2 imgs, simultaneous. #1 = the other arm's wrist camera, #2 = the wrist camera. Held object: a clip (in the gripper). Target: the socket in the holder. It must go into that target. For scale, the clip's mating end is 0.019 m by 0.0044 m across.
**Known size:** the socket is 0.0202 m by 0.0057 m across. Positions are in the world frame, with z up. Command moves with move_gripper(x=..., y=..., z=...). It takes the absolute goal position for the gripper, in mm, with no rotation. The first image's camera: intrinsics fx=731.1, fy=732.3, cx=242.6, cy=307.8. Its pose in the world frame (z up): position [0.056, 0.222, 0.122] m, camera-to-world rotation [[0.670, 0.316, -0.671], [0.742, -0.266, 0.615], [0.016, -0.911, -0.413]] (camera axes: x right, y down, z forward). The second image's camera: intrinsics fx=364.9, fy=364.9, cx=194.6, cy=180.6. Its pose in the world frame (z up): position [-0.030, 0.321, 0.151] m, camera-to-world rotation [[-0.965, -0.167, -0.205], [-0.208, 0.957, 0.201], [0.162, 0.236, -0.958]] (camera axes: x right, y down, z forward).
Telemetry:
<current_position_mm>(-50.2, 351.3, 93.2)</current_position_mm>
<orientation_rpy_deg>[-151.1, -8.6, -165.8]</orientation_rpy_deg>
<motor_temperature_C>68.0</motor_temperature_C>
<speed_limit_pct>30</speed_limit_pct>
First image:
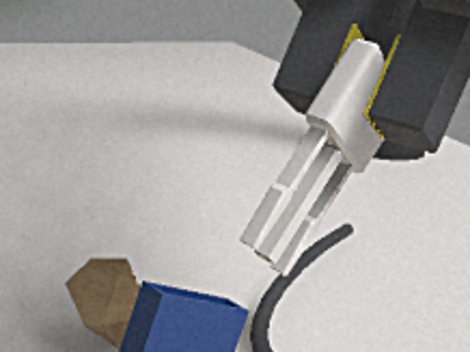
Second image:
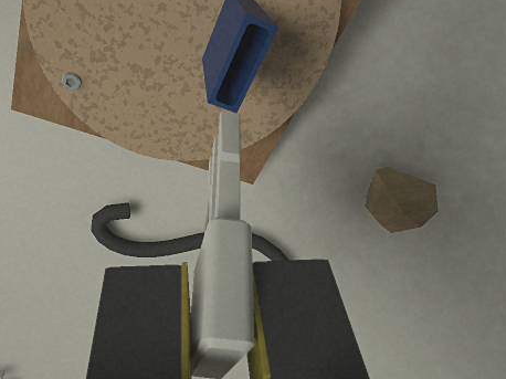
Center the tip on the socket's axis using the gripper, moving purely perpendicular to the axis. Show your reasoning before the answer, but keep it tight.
Now at (-50.2, 351.3, 93.2)
Move by (-1.0, -13.2, 5.6)
x: -50.2 - 1.0 = -51.2
y: 351.3 - 13.2 = 338.1
z: 93.2 + 5.6 = 98.8
Answer: move_gripper(x=-51.2, y=338.1, z=98.8)
